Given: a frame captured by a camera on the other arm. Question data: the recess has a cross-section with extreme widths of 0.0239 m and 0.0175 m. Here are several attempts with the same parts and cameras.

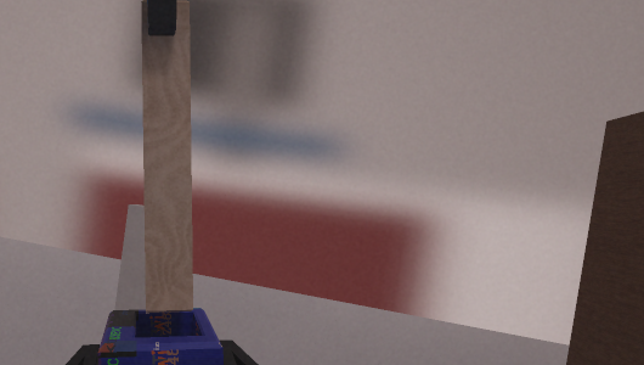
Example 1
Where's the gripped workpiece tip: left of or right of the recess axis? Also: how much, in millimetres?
0.3 mm right

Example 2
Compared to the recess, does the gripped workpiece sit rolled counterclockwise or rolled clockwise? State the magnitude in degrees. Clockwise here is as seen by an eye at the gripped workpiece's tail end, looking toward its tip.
0 degrees
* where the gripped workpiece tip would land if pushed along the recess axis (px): (168, 322)
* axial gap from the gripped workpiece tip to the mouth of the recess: 5.3 mm

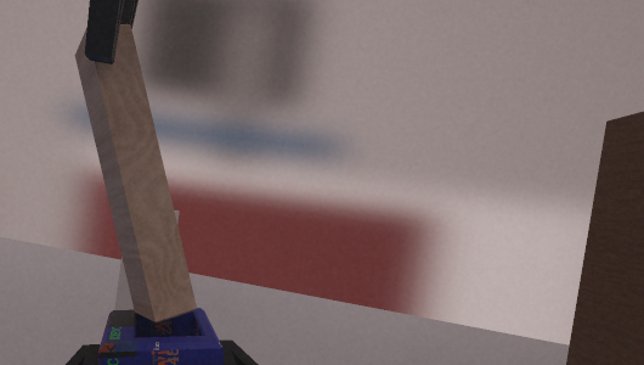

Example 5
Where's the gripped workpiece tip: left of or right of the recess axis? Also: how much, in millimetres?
0.5 mm left

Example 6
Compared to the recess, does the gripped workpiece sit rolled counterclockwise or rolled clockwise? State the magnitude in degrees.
19 degrees counterclockwise
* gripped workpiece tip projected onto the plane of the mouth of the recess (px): (164, 319)
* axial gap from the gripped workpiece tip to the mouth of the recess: 2.2 mm

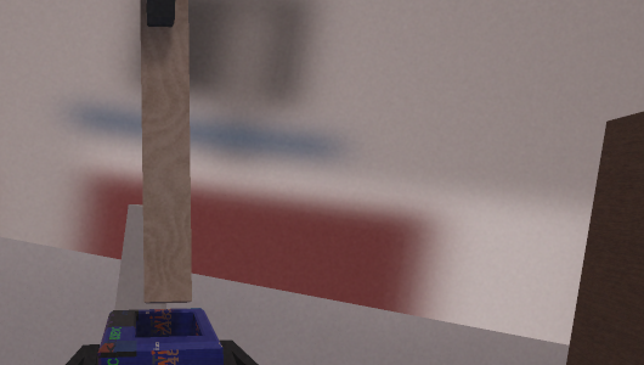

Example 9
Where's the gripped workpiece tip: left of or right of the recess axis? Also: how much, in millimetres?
0.0 mm

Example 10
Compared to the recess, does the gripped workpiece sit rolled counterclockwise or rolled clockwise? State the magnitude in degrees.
0 degrees
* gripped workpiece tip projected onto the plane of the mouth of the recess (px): (166, 322)
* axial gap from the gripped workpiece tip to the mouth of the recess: 7.7 mm

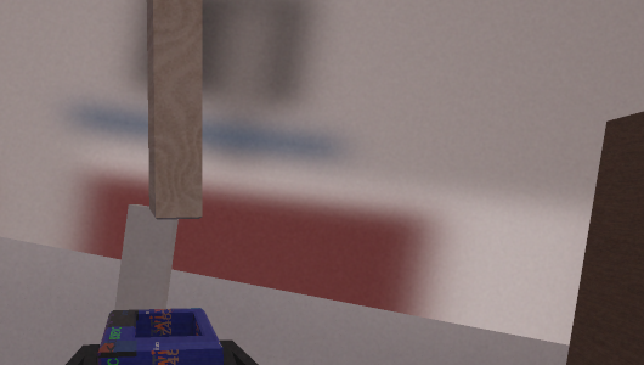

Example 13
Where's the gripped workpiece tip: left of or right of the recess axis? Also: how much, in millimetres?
2.5 mm right

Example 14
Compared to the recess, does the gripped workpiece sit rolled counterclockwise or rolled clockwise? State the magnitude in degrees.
4 degrees counterclockwise
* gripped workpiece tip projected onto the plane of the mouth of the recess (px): (175, 321)
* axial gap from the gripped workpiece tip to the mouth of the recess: 30.4 mm

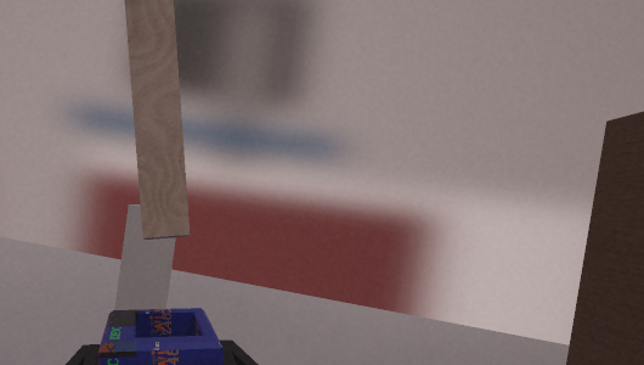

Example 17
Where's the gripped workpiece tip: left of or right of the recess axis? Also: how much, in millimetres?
0.1 mm left

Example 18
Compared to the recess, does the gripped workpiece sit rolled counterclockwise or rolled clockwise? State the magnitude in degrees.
0 degrees
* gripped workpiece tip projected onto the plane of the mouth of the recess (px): (166, 320)
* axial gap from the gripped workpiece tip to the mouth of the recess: 25.0 mm

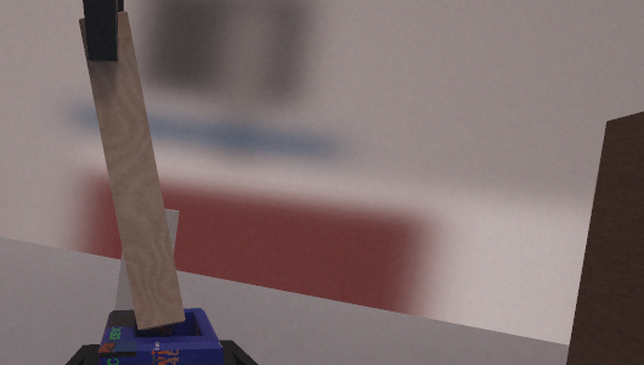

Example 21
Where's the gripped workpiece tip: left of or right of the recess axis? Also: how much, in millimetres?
1.6 mm left

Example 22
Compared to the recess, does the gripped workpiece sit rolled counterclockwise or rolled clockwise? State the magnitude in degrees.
0 degrees
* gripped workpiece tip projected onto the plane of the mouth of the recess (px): (161, 324)
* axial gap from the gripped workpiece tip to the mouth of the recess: 2.1 mm

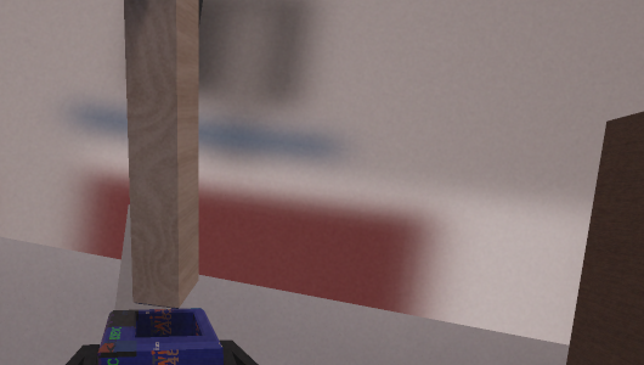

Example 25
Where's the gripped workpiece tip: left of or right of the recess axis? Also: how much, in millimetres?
0.3 mm right

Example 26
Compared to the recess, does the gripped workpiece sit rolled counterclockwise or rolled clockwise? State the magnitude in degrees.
22 degrees clockwise
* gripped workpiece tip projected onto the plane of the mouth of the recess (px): (167, 326)
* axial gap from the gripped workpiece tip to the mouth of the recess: 9.3 mm

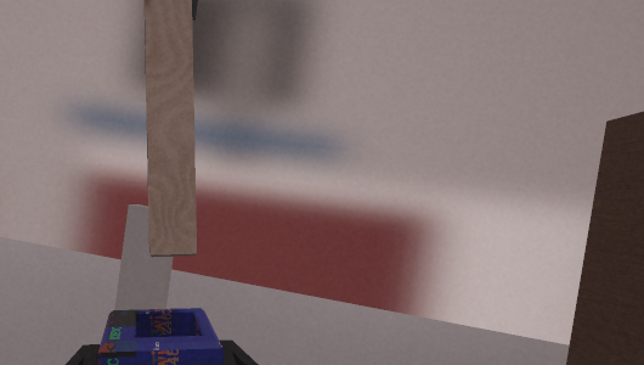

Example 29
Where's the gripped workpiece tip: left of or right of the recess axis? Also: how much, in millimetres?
1.6 mm right

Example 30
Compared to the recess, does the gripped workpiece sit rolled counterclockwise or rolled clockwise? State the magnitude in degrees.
0 degrees
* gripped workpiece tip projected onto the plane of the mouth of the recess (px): (172, 320)
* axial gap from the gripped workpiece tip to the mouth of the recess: 19.7 mm
